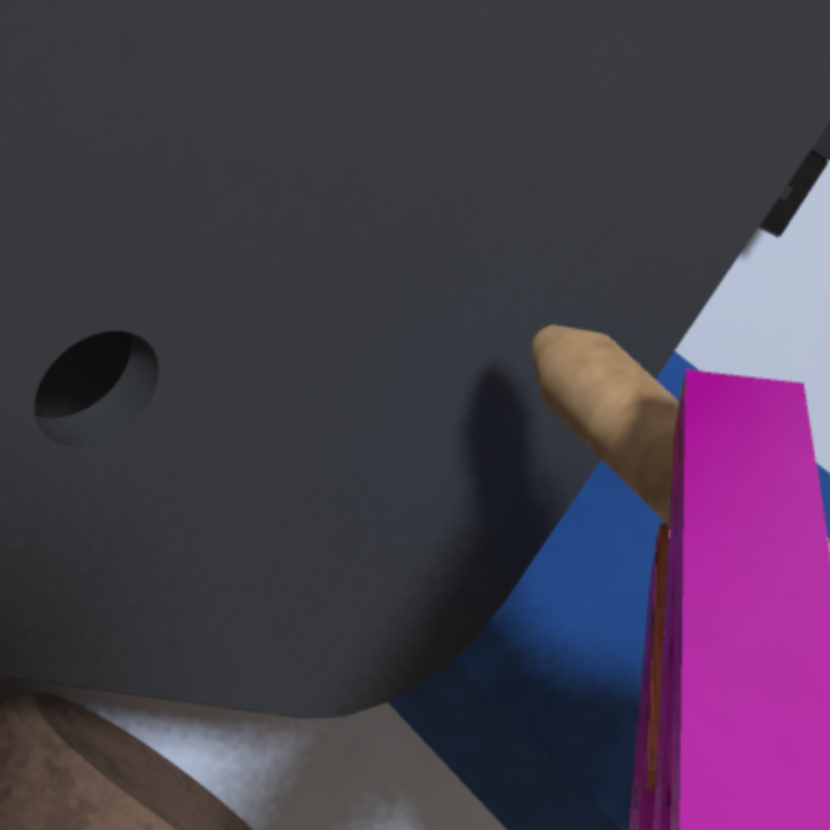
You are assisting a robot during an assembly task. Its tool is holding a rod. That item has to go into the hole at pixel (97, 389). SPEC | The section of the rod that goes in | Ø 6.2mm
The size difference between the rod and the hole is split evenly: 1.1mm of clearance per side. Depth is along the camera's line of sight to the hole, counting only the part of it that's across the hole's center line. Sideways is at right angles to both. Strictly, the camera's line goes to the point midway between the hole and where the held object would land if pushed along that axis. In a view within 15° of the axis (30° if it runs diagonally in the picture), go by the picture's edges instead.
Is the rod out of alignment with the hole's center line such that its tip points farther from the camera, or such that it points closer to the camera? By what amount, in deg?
farther, 0.9°
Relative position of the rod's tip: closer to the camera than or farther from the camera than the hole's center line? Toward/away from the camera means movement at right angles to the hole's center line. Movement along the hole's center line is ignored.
farther
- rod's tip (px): x=546, y=341
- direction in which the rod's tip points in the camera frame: [-0.59, -0.57, 0.57]
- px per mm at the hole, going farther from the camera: 12.0
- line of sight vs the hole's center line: 44.5°
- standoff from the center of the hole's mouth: 8.7 mm
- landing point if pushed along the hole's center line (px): x=470, y=278
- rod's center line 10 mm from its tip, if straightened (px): x=641, y=420
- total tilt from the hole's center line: 3.4°
